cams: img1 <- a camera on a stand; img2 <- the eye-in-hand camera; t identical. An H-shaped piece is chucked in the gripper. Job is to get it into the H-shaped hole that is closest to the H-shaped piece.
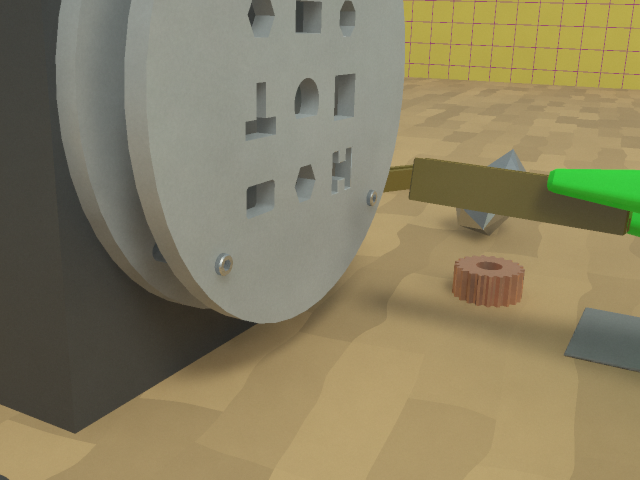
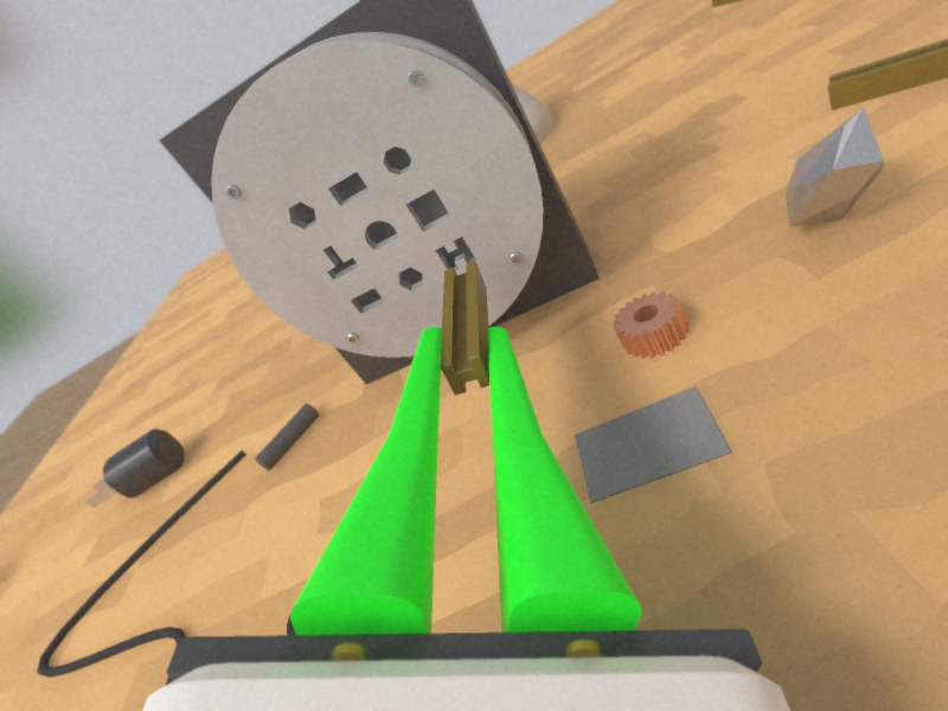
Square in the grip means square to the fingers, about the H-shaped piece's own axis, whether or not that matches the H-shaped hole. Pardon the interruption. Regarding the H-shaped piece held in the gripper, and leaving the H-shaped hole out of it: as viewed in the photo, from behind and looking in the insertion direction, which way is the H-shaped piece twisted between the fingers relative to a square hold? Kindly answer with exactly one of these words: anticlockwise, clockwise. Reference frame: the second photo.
anticlockwise

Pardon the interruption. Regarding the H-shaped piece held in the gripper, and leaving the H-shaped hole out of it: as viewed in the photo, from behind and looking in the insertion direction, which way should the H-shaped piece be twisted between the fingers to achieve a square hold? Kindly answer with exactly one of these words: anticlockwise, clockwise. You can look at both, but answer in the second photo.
clockwise

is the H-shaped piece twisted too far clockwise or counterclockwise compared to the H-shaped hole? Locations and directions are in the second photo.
clockwise

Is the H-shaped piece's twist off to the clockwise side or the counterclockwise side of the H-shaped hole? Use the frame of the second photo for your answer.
clockwise

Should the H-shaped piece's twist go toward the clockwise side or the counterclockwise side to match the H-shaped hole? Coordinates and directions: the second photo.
counterclockwise

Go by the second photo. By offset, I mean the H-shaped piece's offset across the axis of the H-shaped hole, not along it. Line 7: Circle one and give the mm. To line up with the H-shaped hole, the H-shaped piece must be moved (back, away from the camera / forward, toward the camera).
Back, away from the camera, 2 mm

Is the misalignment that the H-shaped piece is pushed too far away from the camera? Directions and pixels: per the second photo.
No

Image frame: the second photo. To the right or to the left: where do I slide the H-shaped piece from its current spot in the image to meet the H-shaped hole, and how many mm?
To the left, 4 mm

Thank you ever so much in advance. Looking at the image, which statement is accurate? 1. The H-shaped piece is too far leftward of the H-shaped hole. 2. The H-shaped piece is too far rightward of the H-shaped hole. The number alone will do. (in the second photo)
2

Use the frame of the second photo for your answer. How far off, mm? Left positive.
-4 mm
